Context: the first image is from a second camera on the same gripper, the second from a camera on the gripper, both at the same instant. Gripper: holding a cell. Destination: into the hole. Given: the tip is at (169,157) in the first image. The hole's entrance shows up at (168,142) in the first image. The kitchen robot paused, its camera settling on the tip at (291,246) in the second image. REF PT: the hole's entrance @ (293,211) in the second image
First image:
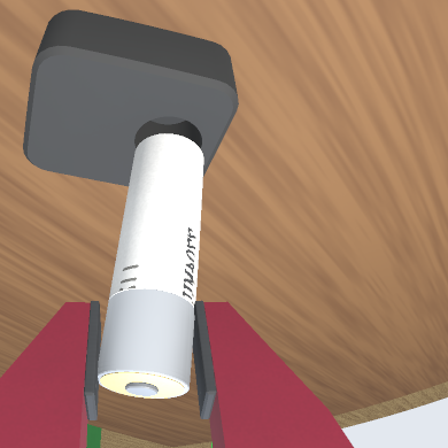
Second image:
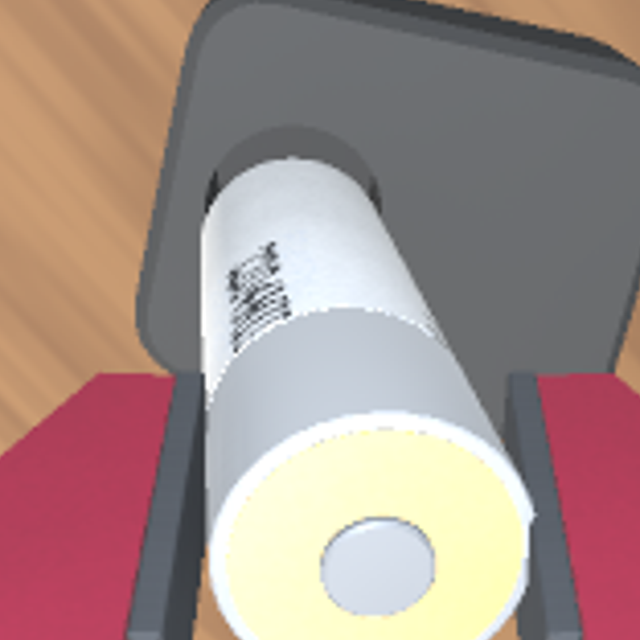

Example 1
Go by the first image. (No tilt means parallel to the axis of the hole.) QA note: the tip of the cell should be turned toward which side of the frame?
Left
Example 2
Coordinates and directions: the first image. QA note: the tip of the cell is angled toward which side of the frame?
Right
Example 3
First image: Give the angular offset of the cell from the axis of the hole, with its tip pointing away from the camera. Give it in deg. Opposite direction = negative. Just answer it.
-1.0
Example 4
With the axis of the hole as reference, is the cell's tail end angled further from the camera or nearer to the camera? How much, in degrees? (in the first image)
Further, 1.0°
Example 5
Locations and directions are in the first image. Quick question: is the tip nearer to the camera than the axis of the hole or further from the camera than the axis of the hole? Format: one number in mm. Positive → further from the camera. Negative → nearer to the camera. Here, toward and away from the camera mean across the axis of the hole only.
-1.6
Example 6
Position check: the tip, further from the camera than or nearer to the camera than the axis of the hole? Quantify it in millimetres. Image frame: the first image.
Nearer, 1.6 mm
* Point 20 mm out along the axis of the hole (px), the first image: (168,190)
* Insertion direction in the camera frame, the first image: [0.02, -0.74, 0.68]
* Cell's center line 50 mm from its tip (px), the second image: (340,431)
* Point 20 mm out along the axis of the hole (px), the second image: (291,265)
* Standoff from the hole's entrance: 8.5 mm
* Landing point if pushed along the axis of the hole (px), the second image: (292,224)
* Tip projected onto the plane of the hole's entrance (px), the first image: (169,138)
